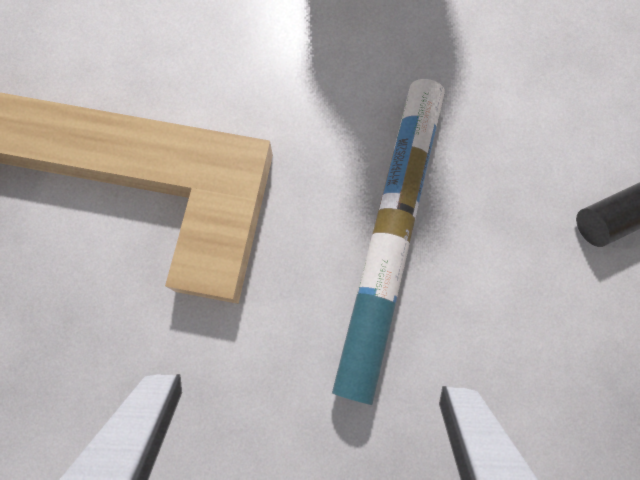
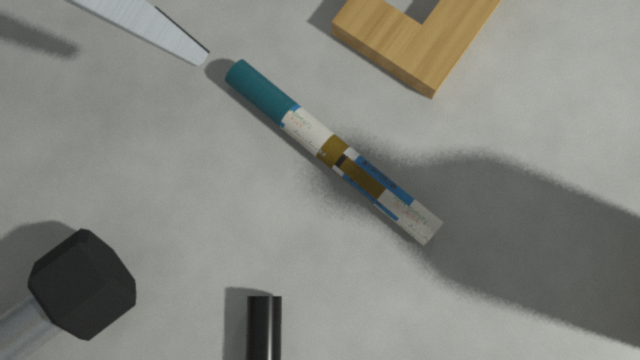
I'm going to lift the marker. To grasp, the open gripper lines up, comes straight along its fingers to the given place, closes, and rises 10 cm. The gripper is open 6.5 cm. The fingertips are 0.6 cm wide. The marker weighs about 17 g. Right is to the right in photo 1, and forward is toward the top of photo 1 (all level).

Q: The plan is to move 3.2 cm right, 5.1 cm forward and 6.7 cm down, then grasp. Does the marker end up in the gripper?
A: Yes.

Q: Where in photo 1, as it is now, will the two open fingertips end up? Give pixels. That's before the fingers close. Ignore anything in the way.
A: [311, 249] and [467, 256]

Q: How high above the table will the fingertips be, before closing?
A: 0.9 cm

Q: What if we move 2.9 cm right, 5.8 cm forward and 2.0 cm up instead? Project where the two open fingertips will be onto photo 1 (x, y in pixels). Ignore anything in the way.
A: [298, 134] and [565, 147]

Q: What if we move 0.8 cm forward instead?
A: [184, 349] and [438, 360]

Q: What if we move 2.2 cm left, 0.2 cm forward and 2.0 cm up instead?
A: [50, 374] and [358, 388]

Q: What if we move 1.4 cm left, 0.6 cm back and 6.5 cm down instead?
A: [187, 395] and [359, 403]

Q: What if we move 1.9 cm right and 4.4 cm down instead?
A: [272, 378] and [462, 387]
